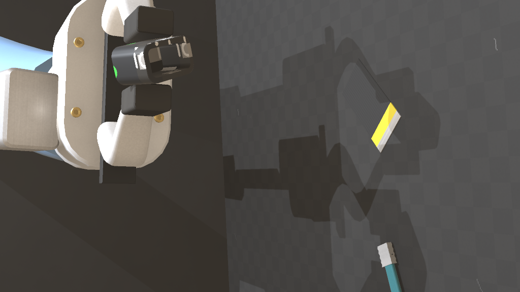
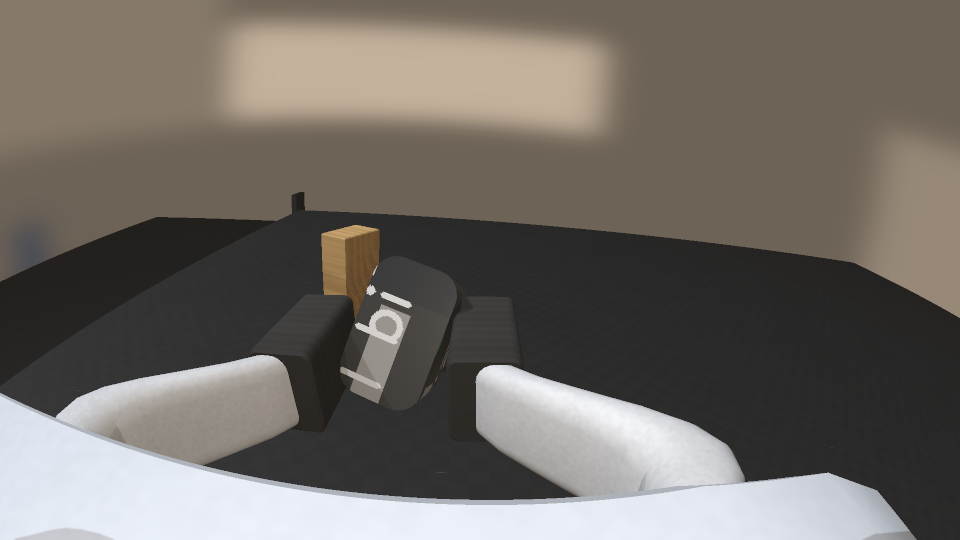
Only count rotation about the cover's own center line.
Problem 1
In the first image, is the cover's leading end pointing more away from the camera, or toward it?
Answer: toward
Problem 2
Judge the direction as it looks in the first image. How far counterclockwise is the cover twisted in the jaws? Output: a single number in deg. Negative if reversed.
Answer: 21
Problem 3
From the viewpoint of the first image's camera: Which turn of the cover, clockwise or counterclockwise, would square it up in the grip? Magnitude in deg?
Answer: 21° clockwise
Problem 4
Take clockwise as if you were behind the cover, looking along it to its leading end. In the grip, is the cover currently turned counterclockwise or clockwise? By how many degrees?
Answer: 21° clockwise
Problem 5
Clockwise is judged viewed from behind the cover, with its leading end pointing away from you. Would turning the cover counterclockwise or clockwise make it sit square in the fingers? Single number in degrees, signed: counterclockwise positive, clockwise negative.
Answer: 21
